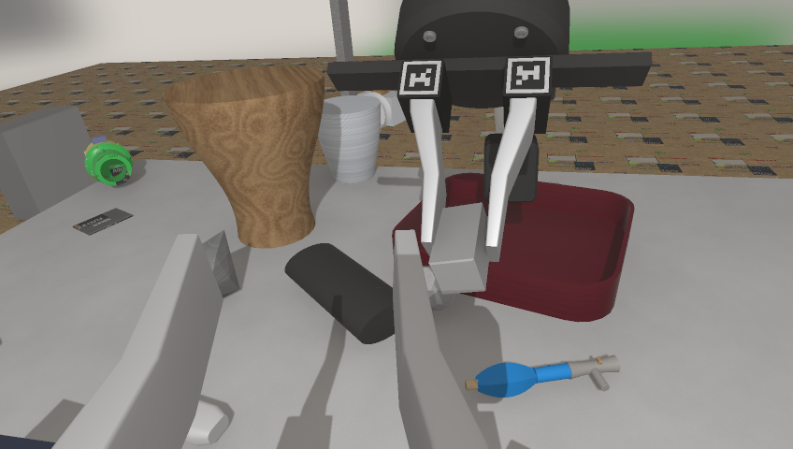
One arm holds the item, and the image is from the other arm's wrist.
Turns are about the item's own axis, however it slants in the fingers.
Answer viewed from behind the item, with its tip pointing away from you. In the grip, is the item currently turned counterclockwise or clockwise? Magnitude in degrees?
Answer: clockwise, 14°
